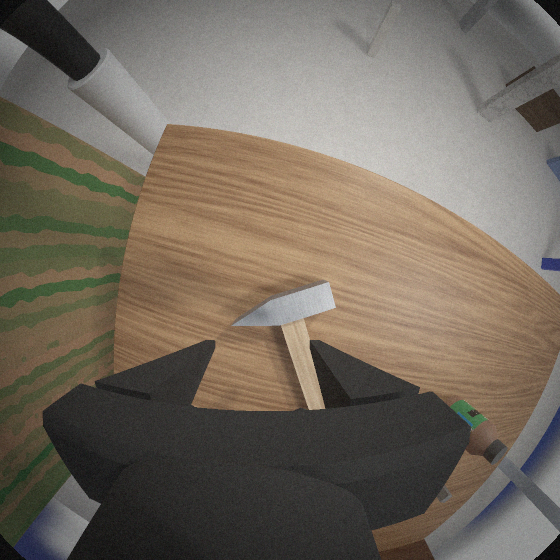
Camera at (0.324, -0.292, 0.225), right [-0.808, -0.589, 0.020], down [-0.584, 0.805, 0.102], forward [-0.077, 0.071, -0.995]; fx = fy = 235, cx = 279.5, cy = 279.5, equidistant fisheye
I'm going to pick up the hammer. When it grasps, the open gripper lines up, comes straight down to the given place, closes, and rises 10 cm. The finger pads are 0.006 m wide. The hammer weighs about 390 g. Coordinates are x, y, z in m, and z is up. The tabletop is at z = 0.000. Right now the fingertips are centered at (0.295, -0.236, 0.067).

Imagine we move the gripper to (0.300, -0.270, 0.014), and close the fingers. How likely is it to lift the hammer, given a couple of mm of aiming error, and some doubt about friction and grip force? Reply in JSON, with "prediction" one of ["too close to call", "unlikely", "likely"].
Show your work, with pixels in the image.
Open fingertips: (245, 291) and (319, 290)
Their height above the table: 0.014 m
Way in: a finger hits the hammer at (321, 295).
Answer: {"prediction": "unlikely"}
